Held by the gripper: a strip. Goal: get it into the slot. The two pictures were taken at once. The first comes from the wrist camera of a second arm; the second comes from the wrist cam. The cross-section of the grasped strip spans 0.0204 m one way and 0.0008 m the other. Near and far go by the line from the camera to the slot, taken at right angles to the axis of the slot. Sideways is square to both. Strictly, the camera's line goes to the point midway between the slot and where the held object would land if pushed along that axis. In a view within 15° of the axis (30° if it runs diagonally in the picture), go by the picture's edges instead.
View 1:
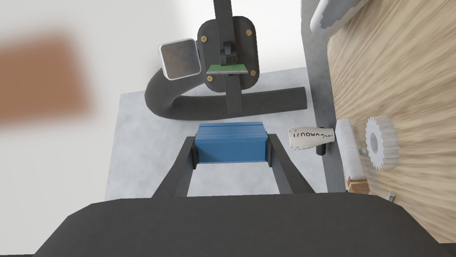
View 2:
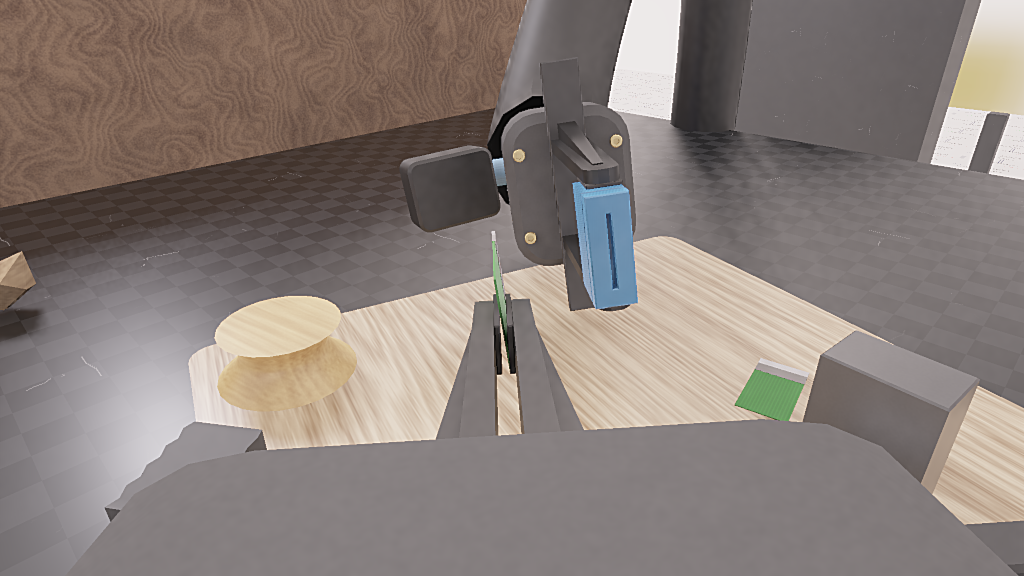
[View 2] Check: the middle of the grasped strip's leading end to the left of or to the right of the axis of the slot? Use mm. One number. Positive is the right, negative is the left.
-29
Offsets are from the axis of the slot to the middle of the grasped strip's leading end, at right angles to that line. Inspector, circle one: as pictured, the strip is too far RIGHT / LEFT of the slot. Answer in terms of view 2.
Left
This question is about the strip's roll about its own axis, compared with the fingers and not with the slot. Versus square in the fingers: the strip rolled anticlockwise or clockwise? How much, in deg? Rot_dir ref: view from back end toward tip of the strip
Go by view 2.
Anticlockwise, 6°
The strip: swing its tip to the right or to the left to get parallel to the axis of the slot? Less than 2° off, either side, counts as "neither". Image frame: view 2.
neither
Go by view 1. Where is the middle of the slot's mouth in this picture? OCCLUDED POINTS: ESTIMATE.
(231, 133)
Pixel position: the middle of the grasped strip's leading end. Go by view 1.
(227, 73)
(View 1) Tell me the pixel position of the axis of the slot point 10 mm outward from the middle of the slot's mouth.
(231, 126)
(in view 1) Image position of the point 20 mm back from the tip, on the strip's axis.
(227, 68)
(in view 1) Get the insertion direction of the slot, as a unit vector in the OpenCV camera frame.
[0.00, 0.32, -0.95]
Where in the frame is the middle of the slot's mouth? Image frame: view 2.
(612, 252)
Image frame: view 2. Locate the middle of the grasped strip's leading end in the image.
(499, 268)
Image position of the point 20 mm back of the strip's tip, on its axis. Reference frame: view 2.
(501, 294)
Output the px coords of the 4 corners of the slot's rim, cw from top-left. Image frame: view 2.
(606, 214), (610, 213), (617, 288), (613, 289)
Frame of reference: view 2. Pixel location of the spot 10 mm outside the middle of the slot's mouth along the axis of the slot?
(619, 263)
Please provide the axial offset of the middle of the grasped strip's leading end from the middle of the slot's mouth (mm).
3 mm
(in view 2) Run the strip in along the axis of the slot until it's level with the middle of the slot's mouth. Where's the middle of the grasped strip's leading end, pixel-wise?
(499, 265)
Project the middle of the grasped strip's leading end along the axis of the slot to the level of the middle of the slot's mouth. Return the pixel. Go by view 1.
(227, 74)
